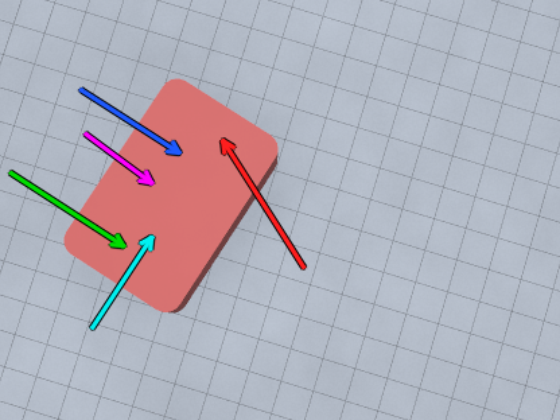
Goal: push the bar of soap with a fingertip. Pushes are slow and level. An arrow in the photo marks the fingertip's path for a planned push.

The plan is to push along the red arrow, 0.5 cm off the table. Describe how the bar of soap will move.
It slides, and turns counterclockwise by about 35° (seen from above).
